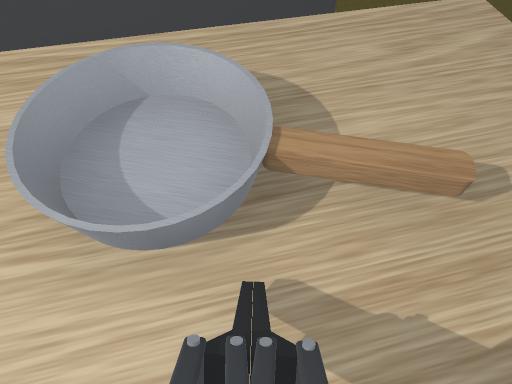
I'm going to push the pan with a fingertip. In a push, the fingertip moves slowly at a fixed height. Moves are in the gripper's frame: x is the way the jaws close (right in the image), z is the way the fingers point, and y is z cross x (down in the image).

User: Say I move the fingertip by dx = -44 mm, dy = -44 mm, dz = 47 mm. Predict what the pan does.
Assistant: It slides along with almost no turn.
